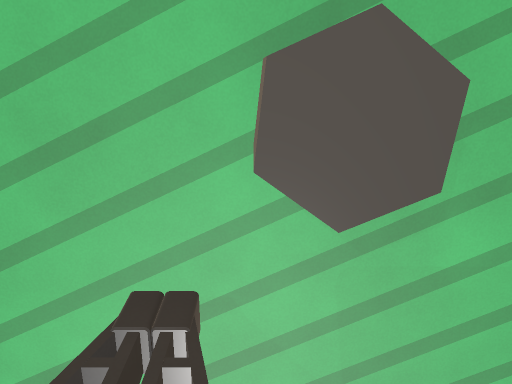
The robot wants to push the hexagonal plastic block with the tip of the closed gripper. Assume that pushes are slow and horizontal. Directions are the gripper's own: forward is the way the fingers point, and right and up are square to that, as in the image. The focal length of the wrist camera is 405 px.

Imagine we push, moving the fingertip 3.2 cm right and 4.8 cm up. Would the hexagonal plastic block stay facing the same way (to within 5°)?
No.
